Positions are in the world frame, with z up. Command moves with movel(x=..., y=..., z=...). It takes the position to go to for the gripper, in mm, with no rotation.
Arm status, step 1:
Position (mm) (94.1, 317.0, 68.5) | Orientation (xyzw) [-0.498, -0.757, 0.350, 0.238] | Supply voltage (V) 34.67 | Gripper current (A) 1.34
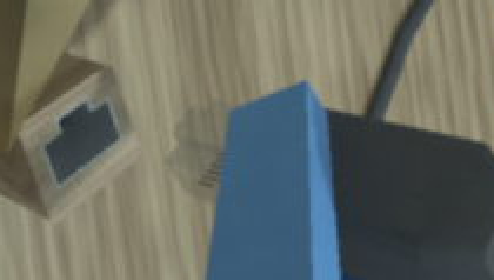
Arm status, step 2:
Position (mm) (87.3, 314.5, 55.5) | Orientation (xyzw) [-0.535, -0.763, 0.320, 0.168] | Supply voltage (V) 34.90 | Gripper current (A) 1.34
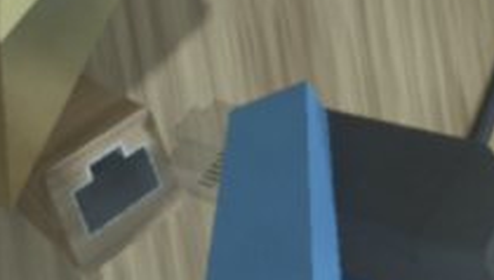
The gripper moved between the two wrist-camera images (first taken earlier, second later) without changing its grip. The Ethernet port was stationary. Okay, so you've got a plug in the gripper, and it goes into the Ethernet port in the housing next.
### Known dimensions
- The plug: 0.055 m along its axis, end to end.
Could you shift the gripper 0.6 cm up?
movel(x=87.3, y=314.5, z=61.5)

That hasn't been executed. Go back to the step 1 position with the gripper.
movel(x=94.1, y=317.0, z=68.5)

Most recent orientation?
[-0.535, -0.763, 0.320, 0.168]
